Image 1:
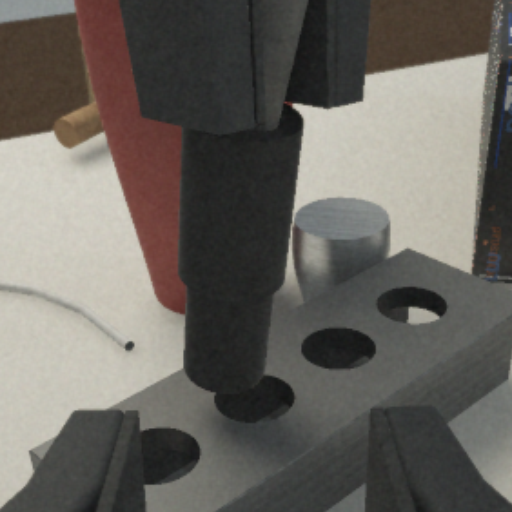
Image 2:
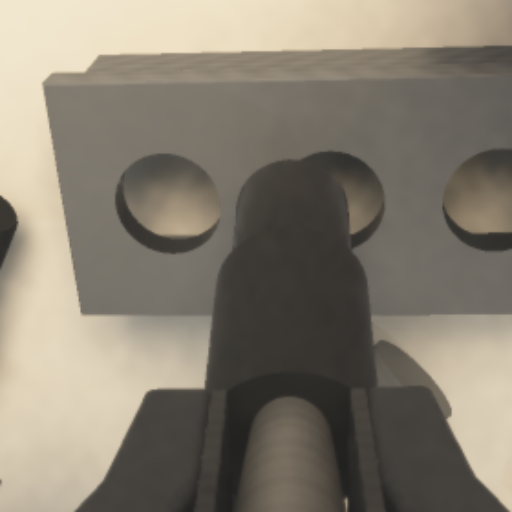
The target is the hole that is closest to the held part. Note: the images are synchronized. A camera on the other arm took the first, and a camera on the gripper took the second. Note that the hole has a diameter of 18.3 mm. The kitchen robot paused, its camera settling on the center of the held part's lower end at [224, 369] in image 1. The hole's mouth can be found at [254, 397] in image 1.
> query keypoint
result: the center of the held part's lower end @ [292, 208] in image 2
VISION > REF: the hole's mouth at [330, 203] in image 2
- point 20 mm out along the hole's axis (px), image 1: [250, 323]
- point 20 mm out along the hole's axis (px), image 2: [325, 253]
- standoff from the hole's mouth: 9.3 mm
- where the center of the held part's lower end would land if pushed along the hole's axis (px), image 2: [296, 186]
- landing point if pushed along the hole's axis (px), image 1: [226, 402]
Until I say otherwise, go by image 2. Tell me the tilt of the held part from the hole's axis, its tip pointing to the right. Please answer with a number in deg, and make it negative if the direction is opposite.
-5
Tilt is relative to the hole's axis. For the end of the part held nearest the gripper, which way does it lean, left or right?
right
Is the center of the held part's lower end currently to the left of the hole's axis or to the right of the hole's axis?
left
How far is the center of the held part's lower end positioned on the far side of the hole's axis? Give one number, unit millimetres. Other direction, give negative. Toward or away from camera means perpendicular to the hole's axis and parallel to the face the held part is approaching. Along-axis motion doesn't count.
-2.1
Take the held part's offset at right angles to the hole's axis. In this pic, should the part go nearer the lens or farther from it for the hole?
Farther
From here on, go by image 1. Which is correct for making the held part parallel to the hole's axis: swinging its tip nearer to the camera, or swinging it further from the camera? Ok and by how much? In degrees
nearer, 2 degrees
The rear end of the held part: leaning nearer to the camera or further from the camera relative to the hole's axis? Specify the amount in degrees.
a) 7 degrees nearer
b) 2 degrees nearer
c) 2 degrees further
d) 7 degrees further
b
